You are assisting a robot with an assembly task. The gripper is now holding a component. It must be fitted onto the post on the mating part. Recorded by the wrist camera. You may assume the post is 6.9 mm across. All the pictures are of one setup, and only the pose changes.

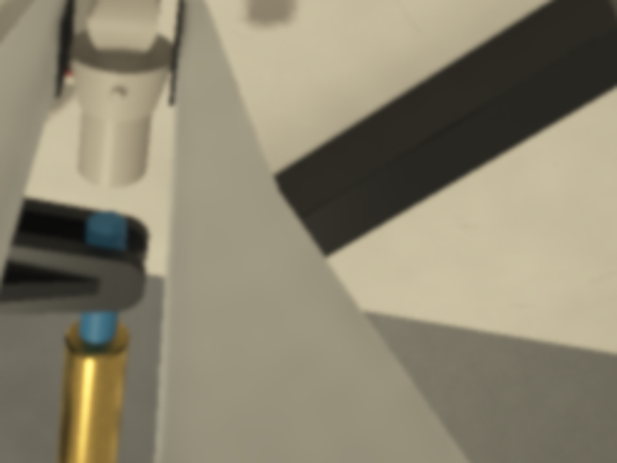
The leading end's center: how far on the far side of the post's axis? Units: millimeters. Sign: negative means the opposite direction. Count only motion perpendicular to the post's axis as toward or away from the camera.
0
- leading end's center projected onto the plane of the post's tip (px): (107, 217)

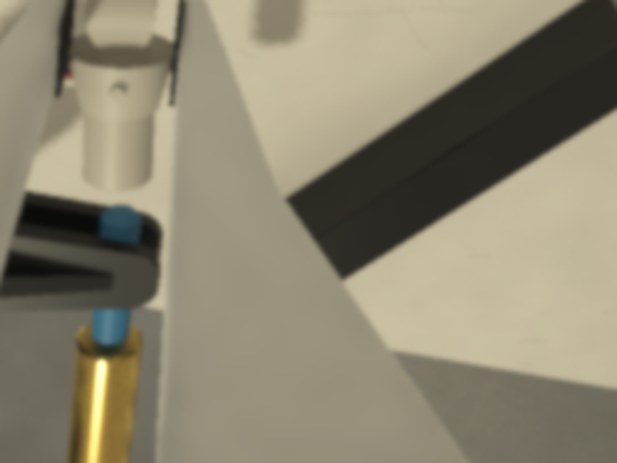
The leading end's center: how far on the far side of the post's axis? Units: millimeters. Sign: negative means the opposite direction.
0
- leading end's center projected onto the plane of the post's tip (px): (114, 209)

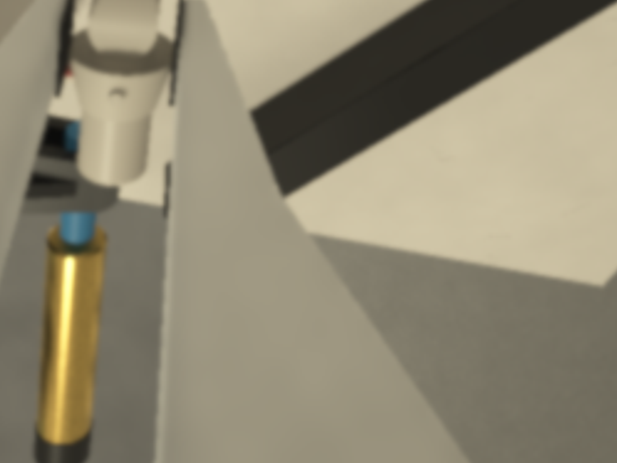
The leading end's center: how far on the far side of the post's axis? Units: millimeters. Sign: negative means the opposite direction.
-16
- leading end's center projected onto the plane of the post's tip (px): (111, 178)

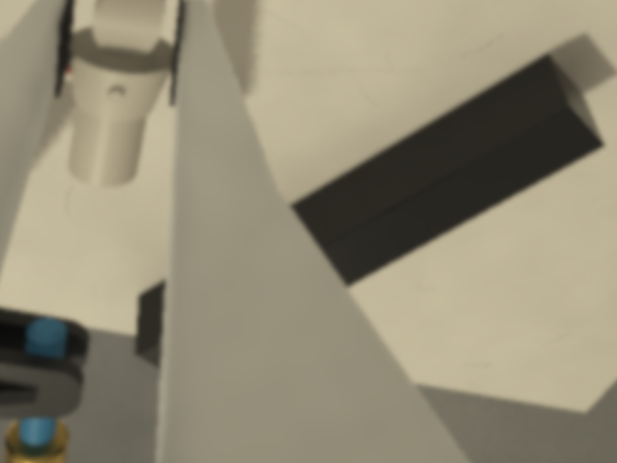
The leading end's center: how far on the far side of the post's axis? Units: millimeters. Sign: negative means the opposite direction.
1
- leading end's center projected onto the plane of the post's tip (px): (85, 323)

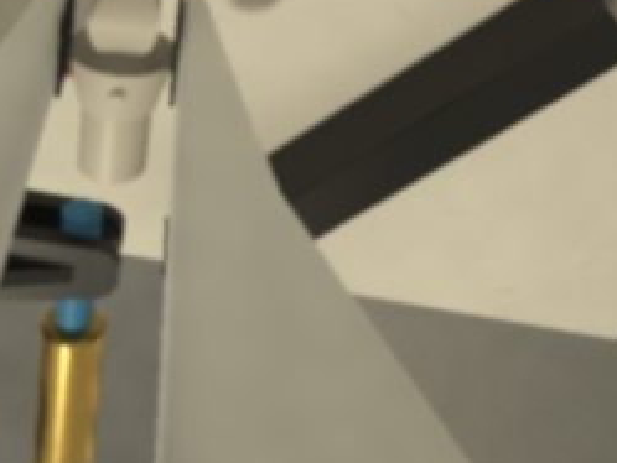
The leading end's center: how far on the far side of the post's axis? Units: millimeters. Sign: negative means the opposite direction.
1
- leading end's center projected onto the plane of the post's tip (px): (108, 202)

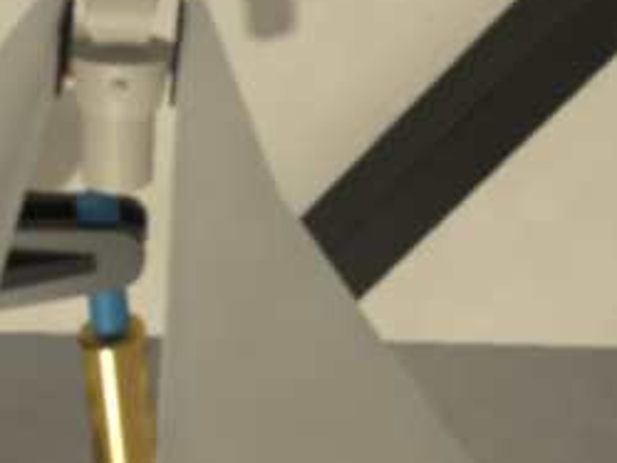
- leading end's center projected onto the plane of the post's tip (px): (118, 188)
